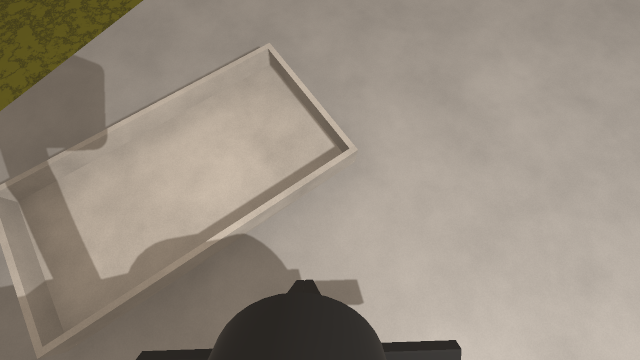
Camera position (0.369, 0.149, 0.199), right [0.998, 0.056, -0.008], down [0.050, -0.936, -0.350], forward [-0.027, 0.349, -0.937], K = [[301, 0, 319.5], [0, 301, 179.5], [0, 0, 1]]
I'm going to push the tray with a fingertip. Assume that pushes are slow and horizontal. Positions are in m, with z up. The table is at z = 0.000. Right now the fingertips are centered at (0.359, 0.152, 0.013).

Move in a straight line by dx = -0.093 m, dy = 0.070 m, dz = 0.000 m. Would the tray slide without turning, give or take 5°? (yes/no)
yes

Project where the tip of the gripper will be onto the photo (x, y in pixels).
(173, 167)
